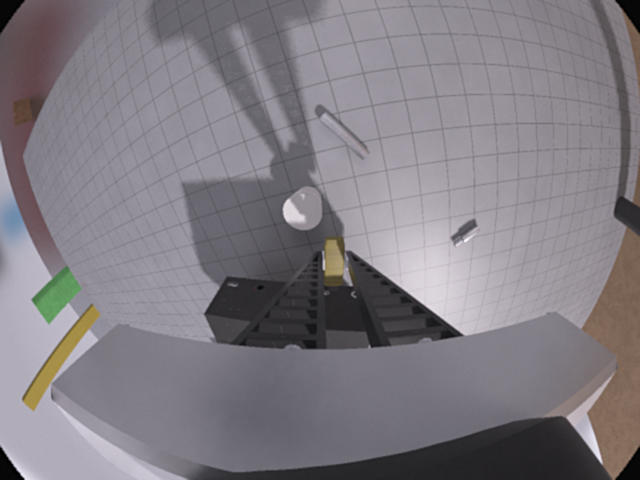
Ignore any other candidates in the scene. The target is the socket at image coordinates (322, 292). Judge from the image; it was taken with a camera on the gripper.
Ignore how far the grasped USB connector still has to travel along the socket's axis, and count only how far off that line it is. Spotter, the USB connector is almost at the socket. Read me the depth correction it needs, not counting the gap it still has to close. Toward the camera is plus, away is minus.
-6.1 mm
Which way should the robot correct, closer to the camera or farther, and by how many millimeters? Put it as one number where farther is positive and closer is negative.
+6.1 mm
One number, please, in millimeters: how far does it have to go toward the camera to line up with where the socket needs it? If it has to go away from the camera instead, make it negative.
-6.1 mm
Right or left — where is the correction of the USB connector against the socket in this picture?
Left
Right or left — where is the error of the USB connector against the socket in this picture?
Right
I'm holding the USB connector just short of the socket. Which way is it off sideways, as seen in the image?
Right.
